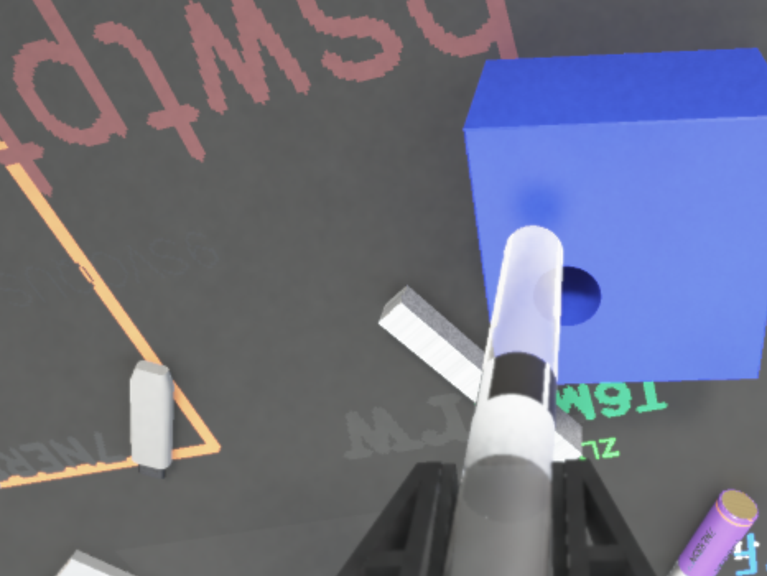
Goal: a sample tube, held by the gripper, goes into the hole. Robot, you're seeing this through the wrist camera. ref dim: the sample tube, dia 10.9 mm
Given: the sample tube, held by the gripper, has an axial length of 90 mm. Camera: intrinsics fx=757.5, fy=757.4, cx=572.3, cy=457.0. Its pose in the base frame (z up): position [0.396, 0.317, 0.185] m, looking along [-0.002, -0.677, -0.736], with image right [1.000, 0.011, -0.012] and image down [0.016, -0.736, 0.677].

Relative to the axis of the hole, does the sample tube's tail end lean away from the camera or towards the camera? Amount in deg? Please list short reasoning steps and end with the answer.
If it were straight, the sample tube would be seen about 28° from end-on
It's seen about 24° from end-on
Its tail end leans 28 - 24 = 4° towards the camera, so its tip points away from the camera
=> 4° towards
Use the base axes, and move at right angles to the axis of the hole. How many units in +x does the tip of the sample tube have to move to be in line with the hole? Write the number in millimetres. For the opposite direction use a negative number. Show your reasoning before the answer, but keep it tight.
Move right ≈ 7.2 mm, along [1.00, -0.07, 0.00]
Move away from the camera ≈ 14.7 mm, along [-0.07, -1.00, 0.00]
x: 7.2 × 1.0 + 14.7 × -0.07 = 6.2 mm
=> 6.2
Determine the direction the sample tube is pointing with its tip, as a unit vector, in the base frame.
[0.00, -0.06, -1.00]
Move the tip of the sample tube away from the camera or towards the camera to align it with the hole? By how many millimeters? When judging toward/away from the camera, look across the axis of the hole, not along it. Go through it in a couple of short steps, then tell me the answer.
Tip at (534, 251), hole at (567, 296)
Gap along the axis ≈ 9.2 mm
Pushed straight in, it lands at (536, 229)
Its miss has a component of 65.0 px towards the camera
Scale that way ≈ 4.42 px/mm
Offset = 65.0 / 4.42 = 14.7 mm
=> 14.7 mm away
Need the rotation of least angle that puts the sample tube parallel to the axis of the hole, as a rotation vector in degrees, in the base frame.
[3, 0, 0]
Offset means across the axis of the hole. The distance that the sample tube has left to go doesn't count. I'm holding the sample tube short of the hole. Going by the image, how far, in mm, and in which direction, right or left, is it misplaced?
7.2 mm, left
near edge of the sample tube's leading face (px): (535, 226)
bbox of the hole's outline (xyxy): [533, 266, 601, 325]
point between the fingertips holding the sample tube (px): (504, 476)
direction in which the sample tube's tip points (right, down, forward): [0.01, -0.63, 0.77]
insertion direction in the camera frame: [0.01, -0.68, 0.74]
